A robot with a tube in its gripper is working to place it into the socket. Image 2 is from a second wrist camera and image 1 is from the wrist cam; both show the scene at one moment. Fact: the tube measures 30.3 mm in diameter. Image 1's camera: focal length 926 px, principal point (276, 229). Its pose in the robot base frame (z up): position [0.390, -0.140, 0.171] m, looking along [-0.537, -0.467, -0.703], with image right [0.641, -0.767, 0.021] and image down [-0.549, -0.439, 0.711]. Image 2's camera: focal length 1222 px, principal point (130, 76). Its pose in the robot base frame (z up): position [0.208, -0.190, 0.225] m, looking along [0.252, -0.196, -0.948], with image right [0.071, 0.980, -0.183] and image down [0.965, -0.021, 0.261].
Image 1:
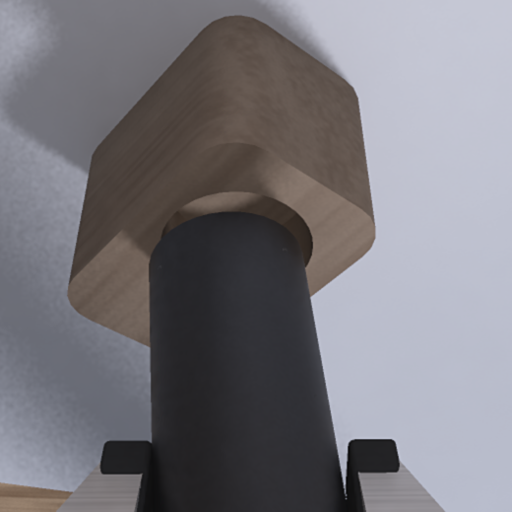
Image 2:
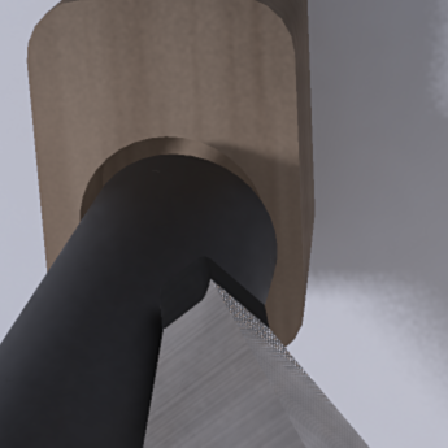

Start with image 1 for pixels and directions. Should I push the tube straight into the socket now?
No. Tilt the tube's tail end 5° left, pivoting on its leading end. Shift the tube 2 mm right and 2 mm to the far side. Then push it straight in.
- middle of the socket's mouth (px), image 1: (236, 247)
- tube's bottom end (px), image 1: (226, 267)
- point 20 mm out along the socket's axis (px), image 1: (235, 325)
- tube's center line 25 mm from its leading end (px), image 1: (236, 371)
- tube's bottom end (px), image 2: (181, 243)
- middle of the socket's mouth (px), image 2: (172, 226)
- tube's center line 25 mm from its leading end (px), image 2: (144, 323)
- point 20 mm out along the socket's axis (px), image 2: (151, 278)
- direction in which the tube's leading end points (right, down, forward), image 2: [0.24, -0.32, 0.92]
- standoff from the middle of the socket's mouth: 7 mm
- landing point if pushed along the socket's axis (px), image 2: (187, 227)
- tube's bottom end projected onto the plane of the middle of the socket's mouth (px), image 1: (227, 242)
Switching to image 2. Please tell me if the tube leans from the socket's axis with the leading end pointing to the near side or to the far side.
near side
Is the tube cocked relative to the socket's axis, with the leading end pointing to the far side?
no
